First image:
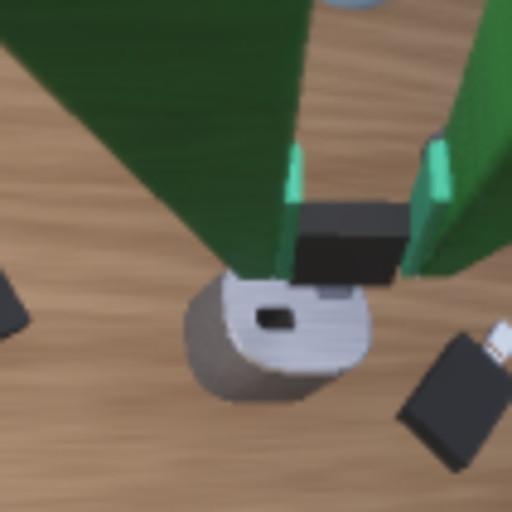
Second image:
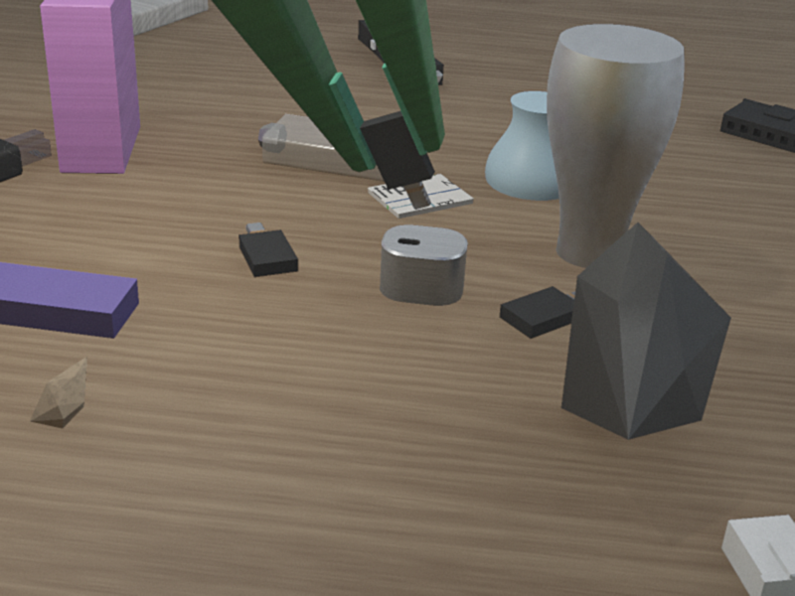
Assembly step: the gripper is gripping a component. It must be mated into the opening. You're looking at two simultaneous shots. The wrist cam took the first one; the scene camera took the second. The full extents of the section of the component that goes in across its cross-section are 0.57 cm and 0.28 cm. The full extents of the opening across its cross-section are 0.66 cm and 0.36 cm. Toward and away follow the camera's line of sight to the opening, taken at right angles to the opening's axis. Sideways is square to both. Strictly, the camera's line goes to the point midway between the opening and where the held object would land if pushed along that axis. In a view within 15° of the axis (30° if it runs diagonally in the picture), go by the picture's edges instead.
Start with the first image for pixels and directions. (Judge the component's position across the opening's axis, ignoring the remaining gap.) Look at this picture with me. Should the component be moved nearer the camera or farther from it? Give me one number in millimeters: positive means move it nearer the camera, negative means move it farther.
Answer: +3.0 mm

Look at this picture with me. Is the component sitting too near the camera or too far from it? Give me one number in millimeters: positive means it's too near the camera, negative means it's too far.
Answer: -3.0 mm

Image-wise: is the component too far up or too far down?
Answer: Too far down

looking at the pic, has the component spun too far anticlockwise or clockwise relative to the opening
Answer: clockwise

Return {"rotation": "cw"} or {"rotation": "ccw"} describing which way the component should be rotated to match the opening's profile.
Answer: {"rotation": "ccw"}

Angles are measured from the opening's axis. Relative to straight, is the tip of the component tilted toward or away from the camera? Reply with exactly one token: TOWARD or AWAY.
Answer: AWAY

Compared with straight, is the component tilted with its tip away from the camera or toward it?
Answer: It's tilted with its tip away from the camera.
